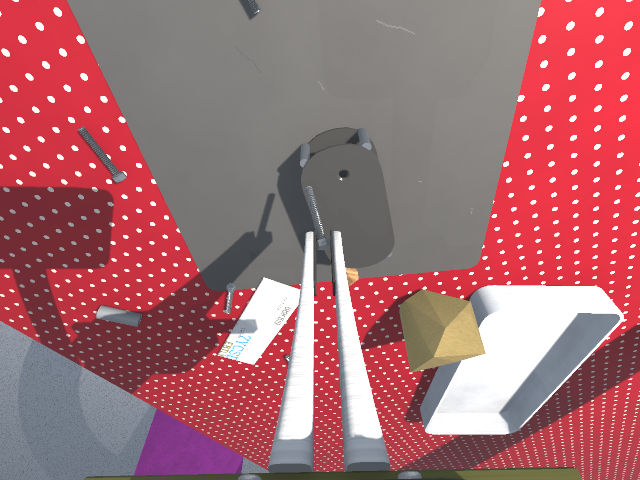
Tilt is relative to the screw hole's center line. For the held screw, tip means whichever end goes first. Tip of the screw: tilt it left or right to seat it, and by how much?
Right by 12°

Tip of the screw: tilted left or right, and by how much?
Left by 12°

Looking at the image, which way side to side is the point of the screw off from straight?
Left

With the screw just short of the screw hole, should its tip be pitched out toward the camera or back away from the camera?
Back away from the camera

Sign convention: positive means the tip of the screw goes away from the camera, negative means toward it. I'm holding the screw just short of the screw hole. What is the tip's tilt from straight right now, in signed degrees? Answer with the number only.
-31

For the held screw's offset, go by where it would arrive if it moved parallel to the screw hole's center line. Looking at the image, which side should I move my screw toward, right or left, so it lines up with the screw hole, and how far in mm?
Right, 18.2 mm

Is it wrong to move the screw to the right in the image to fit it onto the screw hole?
No

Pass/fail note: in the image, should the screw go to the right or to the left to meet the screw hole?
To the right
